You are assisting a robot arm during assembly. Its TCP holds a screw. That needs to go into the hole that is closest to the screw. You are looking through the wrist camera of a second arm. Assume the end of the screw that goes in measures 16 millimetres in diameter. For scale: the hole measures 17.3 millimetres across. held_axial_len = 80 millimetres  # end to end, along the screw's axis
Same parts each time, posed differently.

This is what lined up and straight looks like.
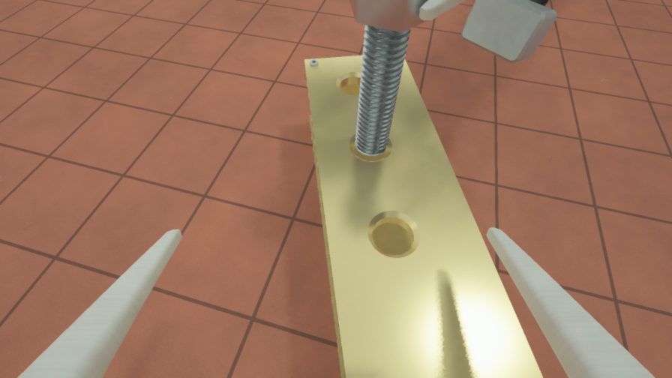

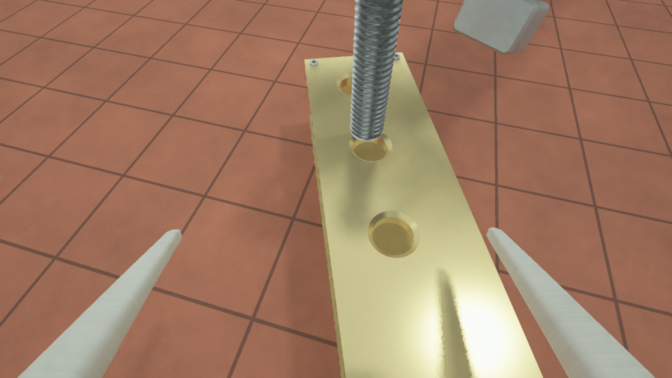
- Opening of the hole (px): [370, 145]
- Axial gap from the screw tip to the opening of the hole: 8.3 mm

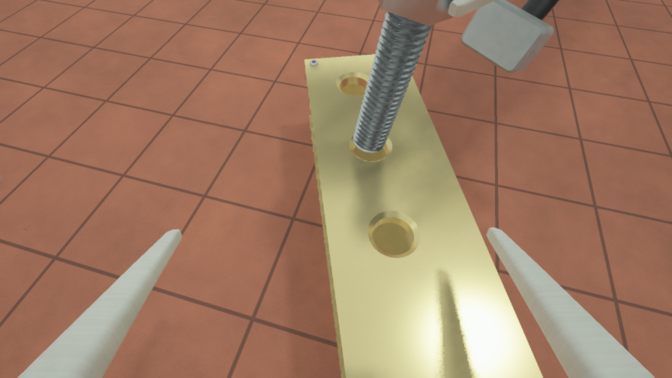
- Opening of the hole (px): [370, 145]
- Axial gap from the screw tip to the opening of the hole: 4.5 mm

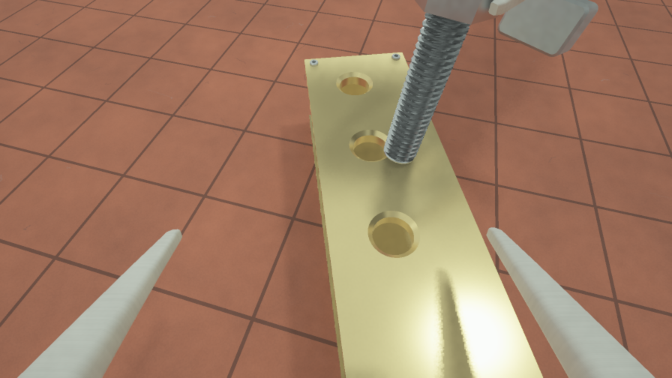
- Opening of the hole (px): [370, 145]
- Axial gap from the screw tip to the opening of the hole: 1.3 mm
